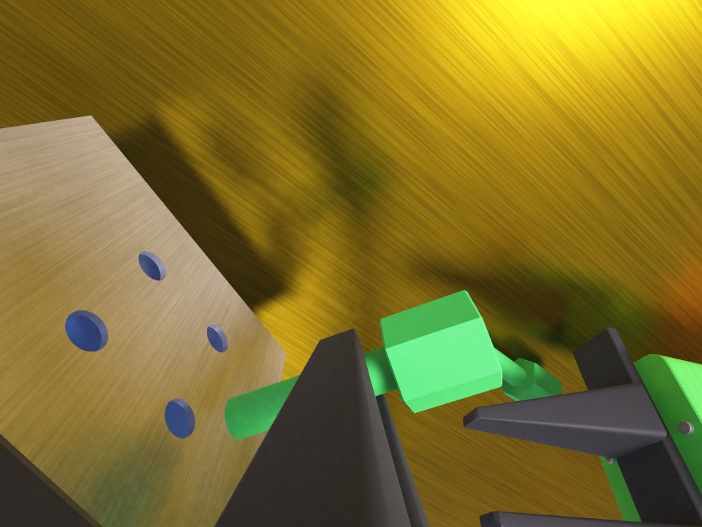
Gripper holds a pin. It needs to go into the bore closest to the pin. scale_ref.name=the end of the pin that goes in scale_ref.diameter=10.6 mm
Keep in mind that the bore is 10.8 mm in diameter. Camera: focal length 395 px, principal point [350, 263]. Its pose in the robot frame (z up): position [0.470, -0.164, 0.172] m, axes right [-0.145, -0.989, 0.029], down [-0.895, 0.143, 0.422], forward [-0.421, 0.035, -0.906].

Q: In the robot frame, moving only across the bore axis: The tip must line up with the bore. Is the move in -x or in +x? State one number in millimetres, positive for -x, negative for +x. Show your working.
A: Move down in the image ≈ -6.5 mm, along [-0.77, -0.31, 0.55]
Move away from the camera ≈ -0.9 mm, along [-0.51, -0.21, -0.83]
x: -6.5 × -0.77 + -0.9 × -0.51 = 5.5 mm
Answer: -5.5

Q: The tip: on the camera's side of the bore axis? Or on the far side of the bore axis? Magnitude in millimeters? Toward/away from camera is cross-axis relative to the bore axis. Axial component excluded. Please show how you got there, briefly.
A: Tip at [236, 418], bore at [180, 417]
Gap along the axis ≈ 14.9 mm
Pushed straight in, it lands at [191, 440]
Its miss has a component of 2.4 px away from the camera
Scale that way ≈ 2.73 px/mm
Offset = 2.4 / 2.73 = 0.9 mm
Answer: 0.9 mm to the far side

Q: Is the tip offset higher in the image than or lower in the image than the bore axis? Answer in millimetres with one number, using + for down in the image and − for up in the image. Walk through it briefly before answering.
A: Tip at [236, 418], bore at [180, 417]
Gap along the axis ≈ 14.9 mm
Pushed straight in, it lands at [191, 440]
Its miss has a component of 24.7 px down in the image
Scale that way ≈ 3.81 px/mm
Offset = 24.7 / 3.81 = 6.5 mm
Answer: 6.5

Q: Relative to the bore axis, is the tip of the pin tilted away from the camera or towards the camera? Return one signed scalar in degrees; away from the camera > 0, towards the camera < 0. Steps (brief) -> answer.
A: If it were straight, the pin would be seen about 56° from end-on
It's seen about 60° from end-on
Its rear end leans 60 - 56 = 4° away from the camera, so its tip points towards the camera
Answer: -4

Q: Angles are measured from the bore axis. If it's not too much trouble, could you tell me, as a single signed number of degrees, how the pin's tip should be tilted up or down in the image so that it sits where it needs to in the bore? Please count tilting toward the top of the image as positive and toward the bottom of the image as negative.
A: -7°

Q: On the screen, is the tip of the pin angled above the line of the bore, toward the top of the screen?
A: Yes

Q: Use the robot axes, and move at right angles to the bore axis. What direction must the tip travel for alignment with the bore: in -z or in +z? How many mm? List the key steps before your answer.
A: Move down in the image ≈ -6.5 mm, along [-0.77, -0.31, 0.55]
Move away from the camera ≈ -0.9 mm, along [-0.51, -0.21, -0.83]
z: -6.5 × 0.55 + -0.9 × -0.83 = -2.8 mm
Answer: 2.8 mm -z

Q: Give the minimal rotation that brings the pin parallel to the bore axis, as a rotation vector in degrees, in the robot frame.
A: [1, 0, 8]

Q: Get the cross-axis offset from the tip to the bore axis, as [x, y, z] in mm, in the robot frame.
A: [5.5, 2.2, -2.8]
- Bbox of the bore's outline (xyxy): [164, 398, 195, 438]
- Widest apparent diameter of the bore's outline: 41 px
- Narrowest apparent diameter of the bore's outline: 29 px
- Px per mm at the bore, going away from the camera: 2.7
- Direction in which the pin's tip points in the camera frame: [-0.93, 0.35, 0.14]
